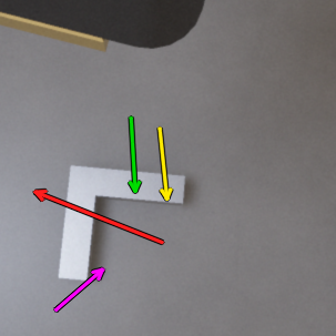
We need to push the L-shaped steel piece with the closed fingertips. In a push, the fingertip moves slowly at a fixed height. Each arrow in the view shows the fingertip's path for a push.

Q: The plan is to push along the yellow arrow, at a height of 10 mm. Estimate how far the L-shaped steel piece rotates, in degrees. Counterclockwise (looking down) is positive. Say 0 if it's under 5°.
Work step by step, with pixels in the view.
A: The push goes from (159, 128) to (167, 198).
In the view, it goes mostly down.
The center of mass is at (106, 207).
The push's line passes right of the center of mass.
Pushing down, right of the center of mass, turns it clockwise.
Answer: -22
